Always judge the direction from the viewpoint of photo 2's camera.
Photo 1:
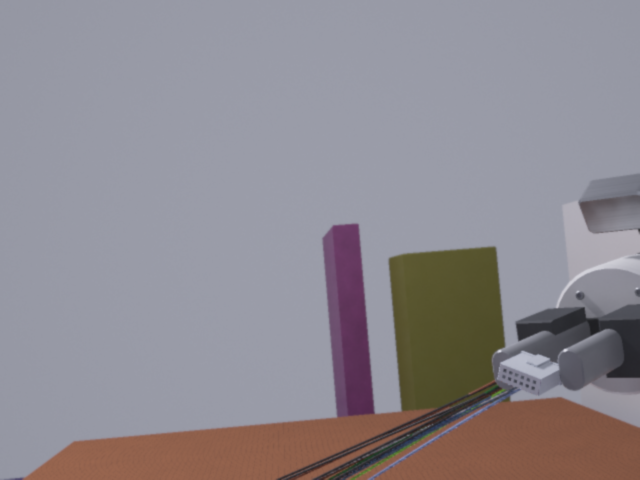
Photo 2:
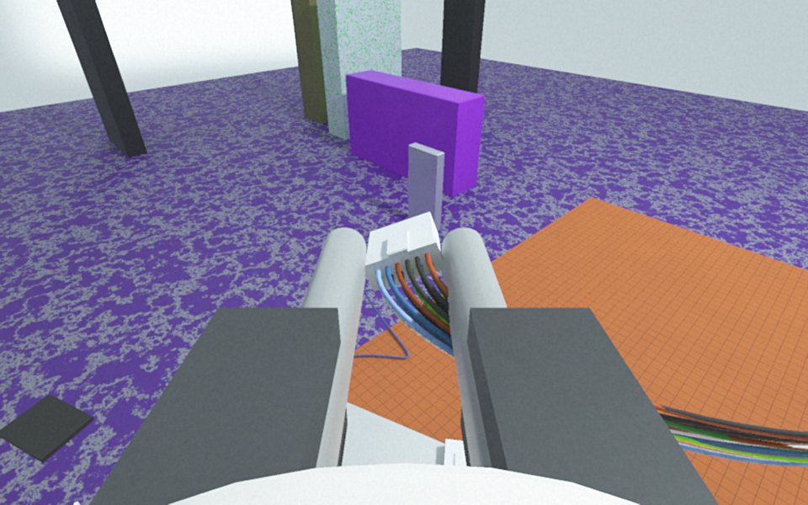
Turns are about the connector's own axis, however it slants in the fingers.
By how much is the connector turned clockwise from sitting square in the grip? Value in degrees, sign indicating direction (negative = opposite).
-20
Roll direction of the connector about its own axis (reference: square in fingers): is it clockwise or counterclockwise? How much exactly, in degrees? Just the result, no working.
counterclockwise, 20 deg
